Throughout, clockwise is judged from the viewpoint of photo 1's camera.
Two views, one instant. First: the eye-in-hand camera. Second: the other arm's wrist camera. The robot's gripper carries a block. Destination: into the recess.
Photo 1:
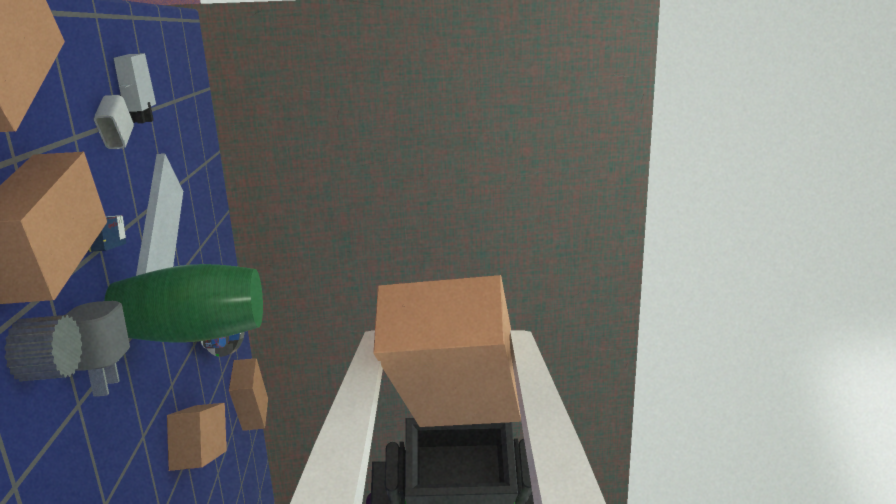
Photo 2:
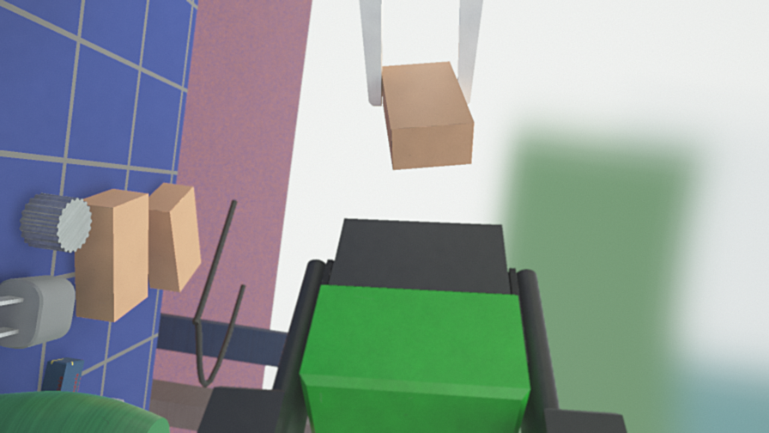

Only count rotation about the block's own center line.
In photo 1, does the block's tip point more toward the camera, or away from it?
Away
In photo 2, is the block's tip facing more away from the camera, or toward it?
Toward
